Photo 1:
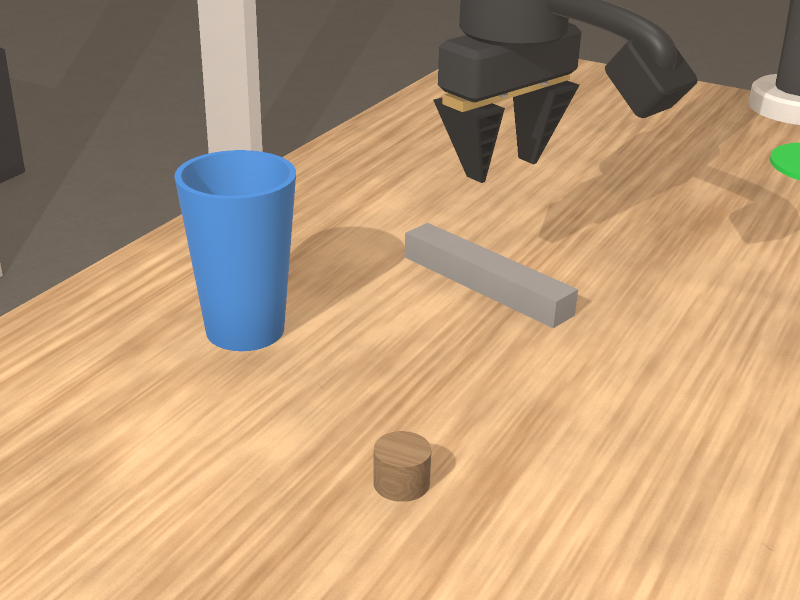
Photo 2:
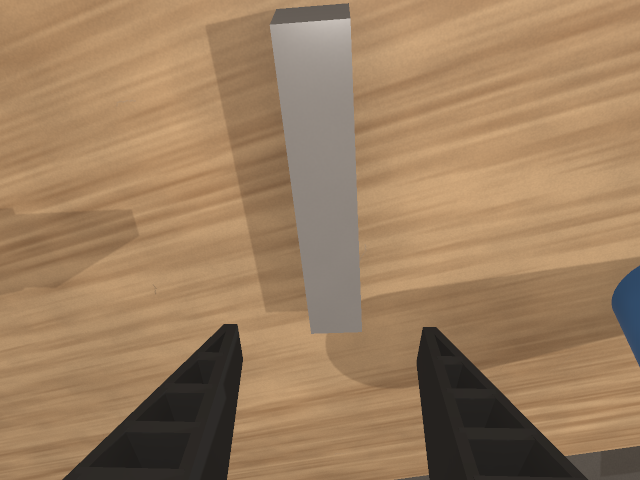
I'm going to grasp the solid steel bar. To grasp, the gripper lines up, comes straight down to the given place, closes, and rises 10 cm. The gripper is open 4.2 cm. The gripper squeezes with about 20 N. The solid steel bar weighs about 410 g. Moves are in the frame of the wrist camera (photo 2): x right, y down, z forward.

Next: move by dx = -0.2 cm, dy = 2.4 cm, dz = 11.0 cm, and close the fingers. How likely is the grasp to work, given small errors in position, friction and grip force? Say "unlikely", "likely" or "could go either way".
unlikely

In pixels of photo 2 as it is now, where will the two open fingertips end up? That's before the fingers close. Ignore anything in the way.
[275, 342] and [365, 343]
